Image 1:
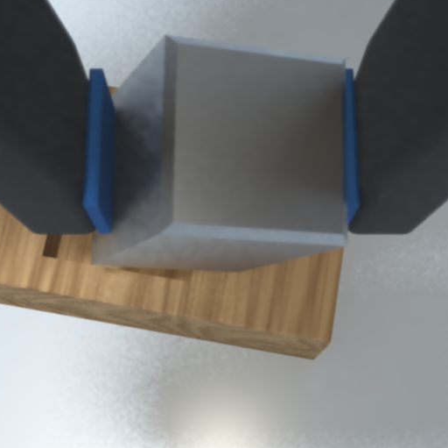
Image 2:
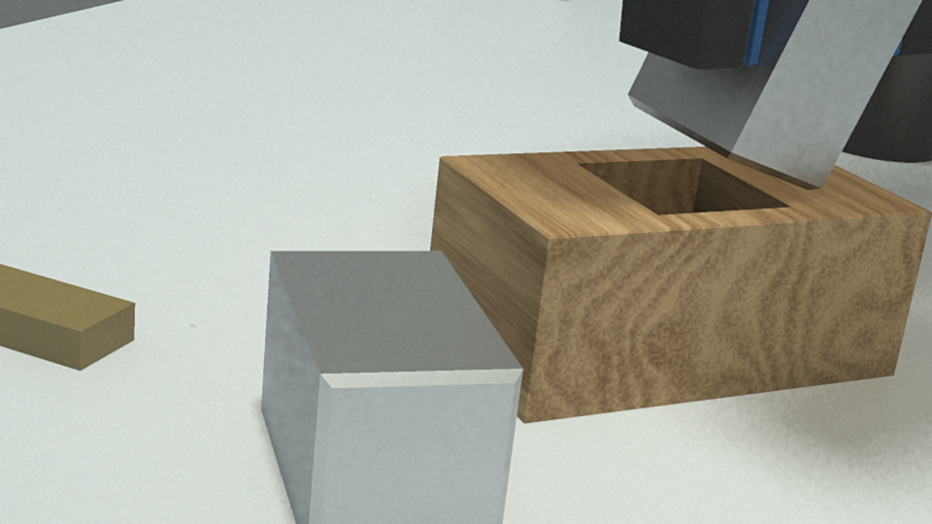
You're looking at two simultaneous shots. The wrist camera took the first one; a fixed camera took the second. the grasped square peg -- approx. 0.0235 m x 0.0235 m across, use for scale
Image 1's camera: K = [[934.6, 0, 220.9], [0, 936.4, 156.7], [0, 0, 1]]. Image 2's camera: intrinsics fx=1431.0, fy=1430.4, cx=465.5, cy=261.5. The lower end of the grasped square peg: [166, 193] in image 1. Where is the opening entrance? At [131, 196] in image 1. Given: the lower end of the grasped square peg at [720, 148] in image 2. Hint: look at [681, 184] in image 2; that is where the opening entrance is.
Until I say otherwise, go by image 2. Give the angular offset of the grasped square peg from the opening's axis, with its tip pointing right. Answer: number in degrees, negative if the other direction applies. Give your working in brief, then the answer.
Tip at [720, 148]
20 mm back along its center line: [781, 29]
If it were straight, that would be at [743, 20]
The difference has a component of 39.9 px right
At about 6.75 px/mm, that's 39.9 / 6.75 = 5.9 mm
Its back end leans asin(5.9 / 20) = 17° that way, so its tip points left
Answer: -17
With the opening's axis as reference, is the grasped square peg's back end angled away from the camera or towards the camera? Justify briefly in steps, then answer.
If it were straight, the grasped square peg would be seen about 75° from end-on
It's seen about 86° from end-on
Its back end leans 86 - 75 = 11° away from the camera, so its tip points towards the camera
Answer: Away
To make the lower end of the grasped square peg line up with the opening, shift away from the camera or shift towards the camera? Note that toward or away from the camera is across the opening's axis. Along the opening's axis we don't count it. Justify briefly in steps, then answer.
Image 2: tip at [720, 148], opening at [681, 184]
Image 1: tip at [166, 193], opening at [131, 196]
Let g be the gap along the axis, d the offset away from image 2's camera, and s the offset to the right in image 2
s ≈ 5.0 mm
In image 2 it looks 6.5 mm out along the axis: 0.96 g + 0.29 d = 6.5
In image 1 it looks 5.4 mm across the axis (right is positive): 0.92 d + 0.39 s = 5.4
Solving: g = 5.6 mm, d = 3.8 mm
Answer: Towards
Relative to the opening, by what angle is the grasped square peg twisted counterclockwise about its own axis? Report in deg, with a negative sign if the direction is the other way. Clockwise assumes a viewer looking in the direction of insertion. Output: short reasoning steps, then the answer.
Across its tip, its midline runs from [676, 123] to [768, 174]
Matched to the opening, that would run from [683, 126] to [760, 171]
So it's rolled about 10° counterclockwise
Answer: 10
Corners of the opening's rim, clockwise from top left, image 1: [75, 116], [216, 140], [190, 282], [41, 256]
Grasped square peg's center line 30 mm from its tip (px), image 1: [234, 155]
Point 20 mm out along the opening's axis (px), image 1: [118, 159]
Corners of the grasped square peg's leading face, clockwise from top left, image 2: [633, 106], [715, 139], [808, 190], [726, 158]
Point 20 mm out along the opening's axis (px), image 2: [703, 57]
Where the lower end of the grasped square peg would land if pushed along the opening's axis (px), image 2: [714, 183]
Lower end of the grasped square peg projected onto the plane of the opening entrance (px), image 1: [168, 203]
